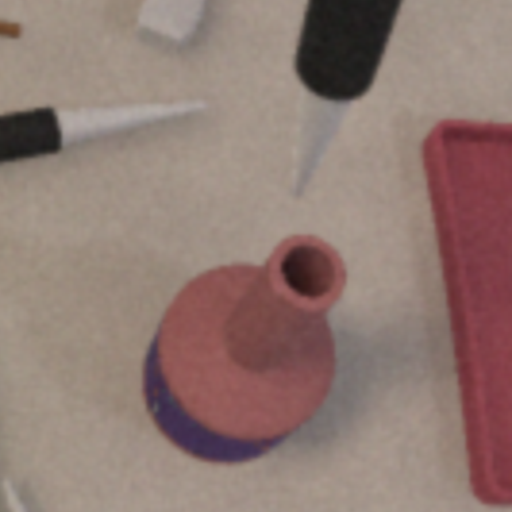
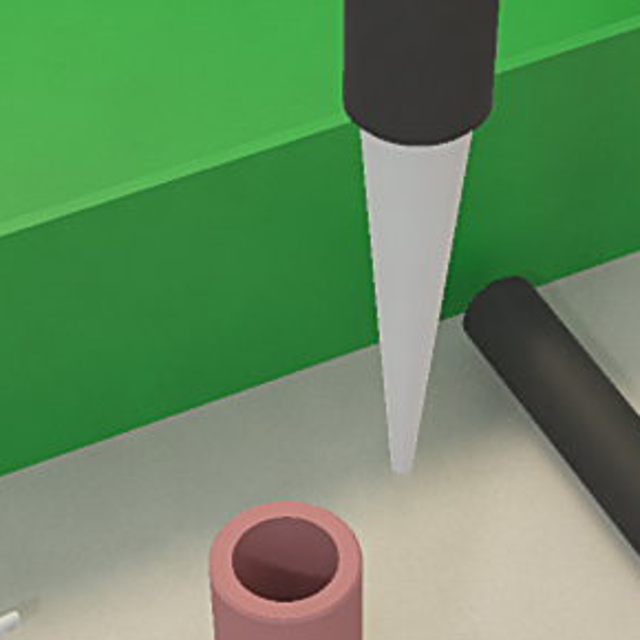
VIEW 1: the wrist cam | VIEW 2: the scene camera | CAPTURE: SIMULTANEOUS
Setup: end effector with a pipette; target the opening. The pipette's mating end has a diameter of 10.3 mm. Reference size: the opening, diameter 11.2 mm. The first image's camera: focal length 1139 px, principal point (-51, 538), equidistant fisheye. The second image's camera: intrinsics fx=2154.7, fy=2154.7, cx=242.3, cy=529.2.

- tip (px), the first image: (296, 193)
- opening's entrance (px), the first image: (308, 271)
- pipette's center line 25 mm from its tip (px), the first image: (316, 128)
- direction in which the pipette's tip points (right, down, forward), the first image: [0.13, 0.18, 0.97]
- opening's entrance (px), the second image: (285, 558)
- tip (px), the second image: (401, 466)
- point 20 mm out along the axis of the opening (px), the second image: (280, 432)
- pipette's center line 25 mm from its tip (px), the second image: (409, 273)
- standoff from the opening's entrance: 6.9 mm
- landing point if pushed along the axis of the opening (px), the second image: (400, 509)
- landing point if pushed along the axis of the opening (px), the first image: (287, 208)
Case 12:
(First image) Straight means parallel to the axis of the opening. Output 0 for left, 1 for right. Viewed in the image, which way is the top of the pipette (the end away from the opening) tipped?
0
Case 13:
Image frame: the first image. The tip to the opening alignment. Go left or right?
right
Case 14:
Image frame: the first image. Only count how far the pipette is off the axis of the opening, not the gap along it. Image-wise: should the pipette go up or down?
Down
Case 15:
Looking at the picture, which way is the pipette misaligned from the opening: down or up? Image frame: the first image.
Up
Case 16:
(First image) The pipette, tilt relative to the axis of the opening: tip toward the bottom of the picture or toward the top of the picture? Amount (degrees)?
2.7 degrees down
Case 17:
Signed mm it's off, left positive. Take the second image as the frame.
-12.0 mm
